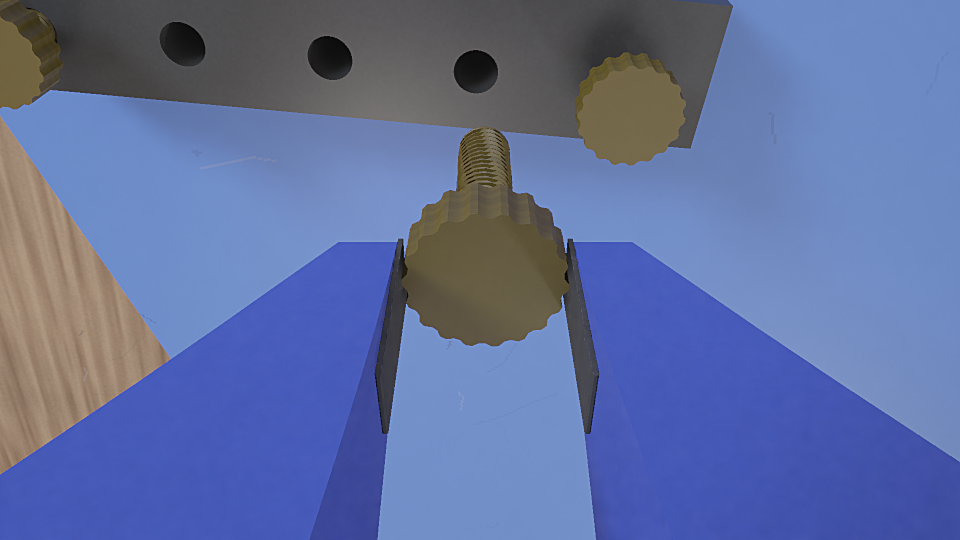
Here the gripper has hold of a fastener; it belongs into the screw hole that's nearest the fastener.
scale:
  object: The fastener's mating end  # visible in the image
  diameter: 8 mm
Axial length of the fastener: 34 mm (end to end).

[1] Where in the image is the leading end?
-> (484, 148)

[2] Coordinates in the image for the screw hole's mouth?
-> (475, 72)

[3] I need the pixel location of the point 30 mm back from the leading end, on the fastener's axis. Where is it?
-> (485, 262)

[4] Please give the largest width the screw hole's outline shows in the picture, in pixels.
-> 45 px

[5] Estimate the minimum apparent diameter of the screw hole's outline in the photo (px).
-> 43 px

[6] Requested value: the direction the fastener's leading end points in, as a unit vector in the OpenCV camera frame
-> [0.00, -0.60, 0.80]

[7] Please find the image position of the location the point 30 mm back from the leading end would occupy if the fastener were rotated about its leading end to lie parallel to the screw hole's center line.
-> (476, 263)

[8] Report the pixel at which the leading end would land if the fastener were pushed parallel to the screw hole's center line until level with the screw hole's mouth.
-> (488, 69)

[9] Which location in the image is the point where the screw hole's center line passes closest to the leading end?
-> (467, 151)

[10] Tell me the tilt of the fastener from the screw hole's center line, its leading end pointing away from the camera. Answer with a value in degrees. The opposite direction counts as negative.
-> 0.7

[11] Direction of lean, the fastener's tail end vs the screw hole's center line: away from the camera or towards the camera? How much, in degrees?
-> towards, 0.7 degrees

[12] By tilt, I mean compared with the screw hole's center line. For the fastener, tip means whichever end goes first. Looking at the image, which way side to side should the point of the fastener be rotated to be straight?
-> Right

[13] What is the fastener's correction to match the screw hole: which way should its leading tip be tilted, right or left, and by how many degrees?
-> Right, 1.9 degrees

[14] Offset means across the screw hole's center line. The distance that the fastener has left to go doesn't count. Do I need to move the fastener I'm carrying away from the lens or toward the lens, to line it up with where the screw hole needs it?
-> I need to move it away from the lens.

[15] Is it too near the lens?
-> Yes
